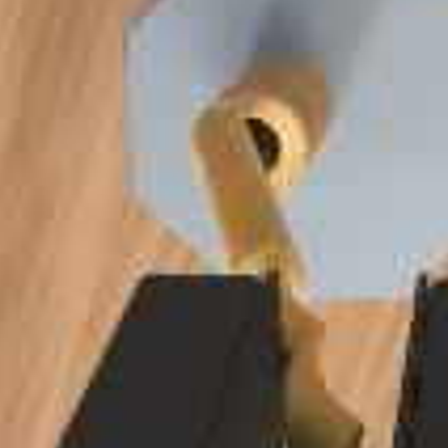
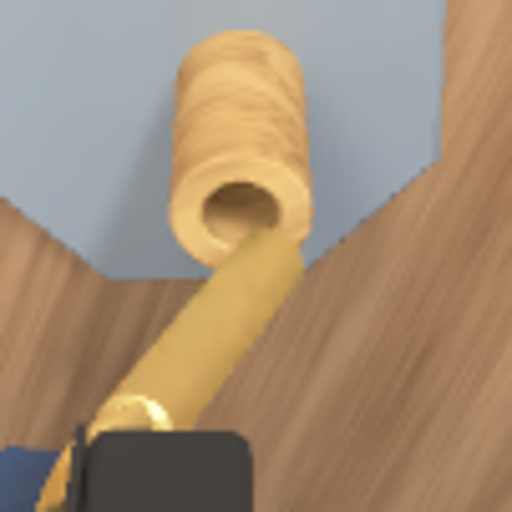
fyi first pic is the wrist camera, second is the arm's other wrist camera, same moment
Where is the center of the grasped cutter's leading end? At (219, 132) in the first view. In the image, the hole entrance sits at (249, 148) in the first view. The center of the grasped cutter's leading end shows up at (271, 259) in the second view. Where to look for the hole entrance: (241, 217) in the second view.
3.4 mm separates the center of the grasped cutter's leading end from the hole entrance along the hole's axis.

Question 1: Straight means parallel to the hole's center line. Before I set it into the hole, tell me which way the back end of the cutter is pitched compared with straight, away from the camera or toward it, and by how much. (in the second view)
Toward the camera by 12°
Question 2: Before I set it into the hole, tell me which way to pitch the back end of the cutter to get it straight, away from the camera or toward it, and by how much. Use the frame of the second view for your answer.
Away from the camera by 12°
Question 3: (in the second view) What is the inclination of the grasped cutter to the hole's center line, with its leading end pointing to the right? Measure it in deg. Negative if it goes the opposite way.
18
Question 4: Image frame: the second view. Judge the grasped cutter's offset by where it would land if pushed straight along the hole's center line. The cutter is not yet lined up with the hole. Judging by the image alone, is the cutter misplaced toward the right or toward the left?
Toward the right
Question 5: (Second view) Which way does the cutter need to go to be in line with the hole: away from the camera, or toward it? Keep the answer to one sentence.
It needs to go toward the camera.
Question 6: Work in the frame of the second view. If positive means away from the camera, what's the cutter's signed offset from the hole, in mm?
+3 mm
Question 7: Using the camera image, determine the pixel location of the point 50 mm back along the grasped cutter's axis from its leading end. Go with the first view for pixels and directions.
(292, 343)
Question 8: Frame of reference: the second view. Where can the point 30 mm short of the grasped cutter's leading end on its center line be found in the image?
(165, 394)
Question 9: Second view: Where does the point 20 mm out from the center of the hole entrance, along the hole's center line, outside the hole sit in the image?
(242, 341)
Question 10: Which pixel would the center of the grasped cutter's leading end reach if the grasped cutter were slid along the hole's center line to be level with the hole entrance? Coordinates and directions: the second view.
(270, 239)
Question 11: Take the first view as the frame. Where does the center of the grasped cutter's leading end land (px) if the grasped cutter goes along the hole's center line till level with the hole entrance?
(225, 126)
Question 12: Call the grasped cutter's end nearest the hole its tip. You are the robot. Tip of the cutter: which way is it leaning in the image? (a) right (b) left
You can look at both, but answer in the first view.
b
